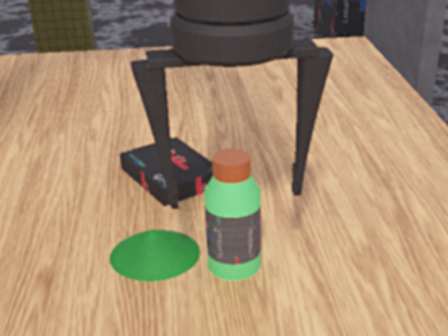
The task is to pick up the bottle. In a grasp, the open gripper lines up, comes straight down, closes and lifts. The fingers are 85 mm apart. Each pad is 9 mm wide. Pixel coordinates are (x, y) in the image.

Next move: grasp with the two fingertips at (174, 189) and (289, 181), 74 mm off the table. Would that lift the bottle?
Yes
